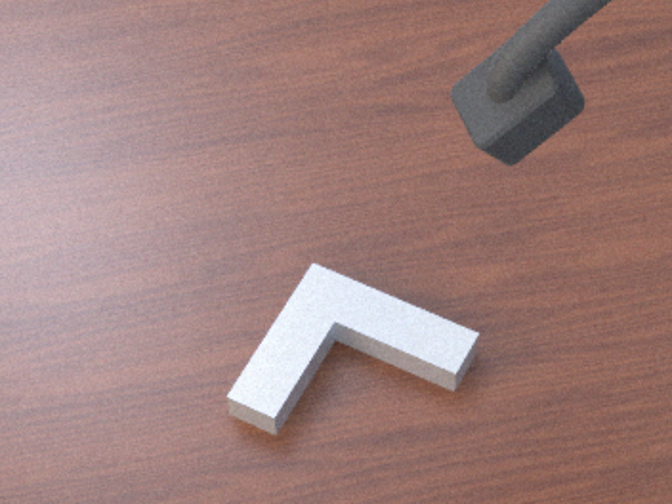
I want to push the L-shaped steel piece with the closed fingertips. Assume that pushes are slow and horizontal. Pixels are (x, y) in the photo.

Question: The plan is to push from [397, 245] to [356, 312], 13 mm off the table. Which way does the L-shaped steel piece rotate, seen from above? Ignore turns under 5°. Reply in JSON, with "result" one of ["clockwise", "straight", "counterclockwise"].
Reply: {"result": "straight"}

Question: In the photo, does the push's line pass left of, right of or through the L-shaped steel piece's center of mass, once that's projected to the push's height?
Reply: Through it

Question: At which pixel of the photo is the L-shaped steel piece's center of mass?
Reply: [343, 343]

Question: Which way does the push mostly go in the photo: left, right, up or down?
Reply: down
